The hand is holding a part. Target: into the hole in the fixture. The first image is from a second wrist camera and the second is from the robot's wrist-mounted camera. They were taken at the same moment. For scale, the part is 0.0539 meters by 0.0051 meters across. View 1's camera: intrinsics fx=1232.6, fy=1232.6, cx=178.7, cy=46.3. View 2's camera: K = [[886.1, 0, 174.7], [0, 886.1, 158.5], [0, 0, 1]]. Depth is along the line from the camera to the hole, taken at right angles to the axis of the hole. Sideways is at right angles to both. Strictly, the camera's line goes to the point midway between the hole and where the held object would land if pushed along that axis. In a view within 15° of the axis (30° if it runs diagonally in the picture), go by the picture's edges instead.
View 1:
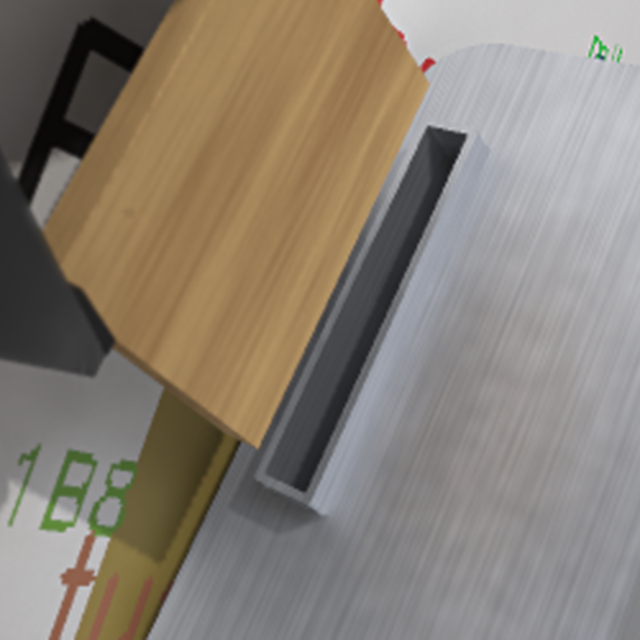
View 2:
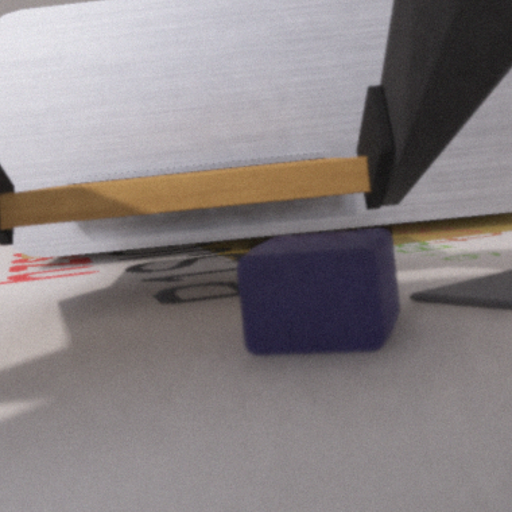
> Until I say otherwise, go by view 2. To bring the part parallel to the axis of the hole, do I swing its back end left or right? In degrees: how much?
left, 0.2 degrees
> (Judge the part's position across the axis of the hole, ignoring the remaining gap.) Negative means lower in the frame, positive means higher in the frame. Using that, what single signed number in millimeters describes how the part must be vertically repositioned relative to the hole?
-0.8 mm
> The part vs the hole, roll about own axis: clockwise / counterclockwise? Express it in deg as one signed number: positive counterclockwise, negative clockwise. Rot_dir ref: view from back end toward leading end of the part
0.0
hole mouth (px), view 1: (370, 296)
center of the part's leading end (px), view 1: (333, 251)
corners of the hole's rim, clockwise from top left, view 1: (427, 125), (468, 134), (305, 493), (263, 473)
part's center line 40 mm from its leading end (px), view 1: (189, 89)
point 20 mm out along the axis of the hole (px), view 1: (313, 231)
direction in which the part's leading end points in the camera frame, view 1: [0.48, 0.55, 0.68]
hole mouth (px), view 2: (197, 186)
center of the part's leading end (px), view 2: (194, 184)
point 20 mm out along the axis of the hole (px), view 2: (193, 189)
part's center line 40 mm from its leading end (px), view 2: (184, 191)
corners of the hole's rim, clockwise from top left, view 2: (67, 184), (326, 157), (330, 189), (70, 215)
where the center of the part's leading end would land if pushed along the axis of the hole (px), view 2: (197, 183)
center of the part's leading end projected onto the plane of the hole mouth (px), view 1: (375, 299)
